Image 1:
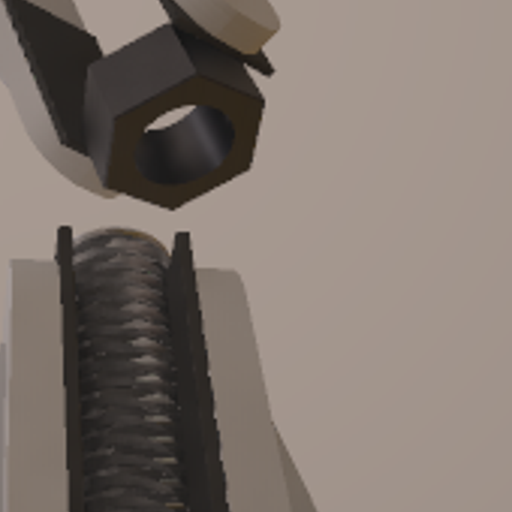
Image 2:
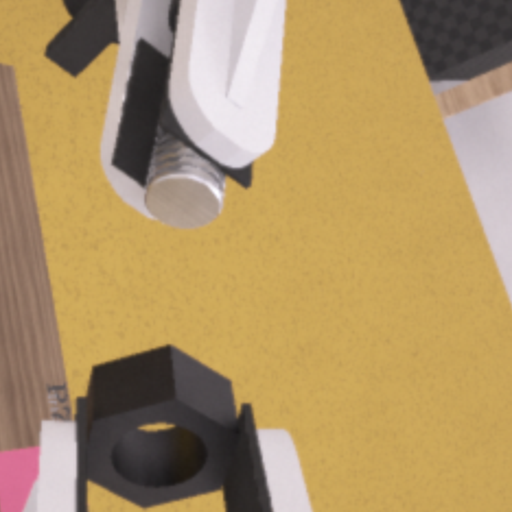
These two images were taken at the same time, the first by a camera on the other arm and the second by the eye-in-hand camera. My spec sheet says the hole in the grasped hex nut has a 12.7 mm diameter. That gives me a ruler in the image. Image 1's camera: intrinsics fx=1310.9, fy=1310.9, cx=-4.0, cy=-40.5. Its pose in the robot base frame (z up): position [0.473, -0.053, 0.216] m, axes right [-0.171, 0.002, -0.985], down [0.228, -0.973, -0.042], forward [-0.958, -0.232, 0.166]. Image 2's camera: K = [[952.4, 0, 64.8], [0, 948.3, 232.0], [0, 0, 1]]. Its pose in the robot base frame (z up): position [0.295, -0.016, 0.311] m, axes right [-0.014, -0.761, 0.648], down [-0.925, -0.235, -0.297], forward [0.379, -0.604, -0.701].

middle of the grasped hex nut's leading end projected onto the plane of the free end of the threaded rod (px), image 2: (175, 258)
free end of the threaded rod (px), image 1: (114, 264)
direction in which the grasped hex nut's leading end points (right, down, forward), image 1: [0.22, 0.55, -0.80]

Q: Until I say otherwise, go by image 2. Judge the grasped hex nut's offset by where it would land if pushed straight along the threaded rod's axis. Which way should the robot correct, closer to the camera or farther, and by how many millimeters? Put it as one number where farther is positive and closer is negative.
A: -13 mm

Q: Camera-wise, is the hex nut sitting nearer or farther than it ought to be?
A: farther
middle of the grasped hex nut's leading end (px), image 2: (154, 399)

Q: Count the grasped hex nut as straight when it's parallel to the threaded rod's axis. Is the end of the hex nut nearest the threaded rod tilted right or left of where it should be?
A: left

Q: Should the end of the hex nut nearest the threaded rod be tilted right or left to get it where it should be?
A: right
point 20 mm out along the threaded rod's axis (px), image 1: (109, 128)

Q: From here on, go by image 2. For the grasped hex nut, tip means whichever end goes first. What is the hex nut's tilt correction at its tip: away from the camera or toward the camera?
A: The tip needs 11.7° toward the camera.
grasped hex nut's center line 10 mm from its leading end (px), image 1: (157, 93)
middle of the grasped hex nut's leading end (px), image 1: (184, 146)
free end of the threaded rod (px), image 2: (182, 203)
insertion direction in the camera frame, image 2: [0.19, -0.73, 0.66]
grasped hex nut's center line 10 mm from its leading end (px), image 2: (159, 455)
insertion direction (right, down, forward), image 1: [-0.04, 0.57, -0.82]
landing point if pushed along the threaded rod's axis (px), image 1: (203, 321)
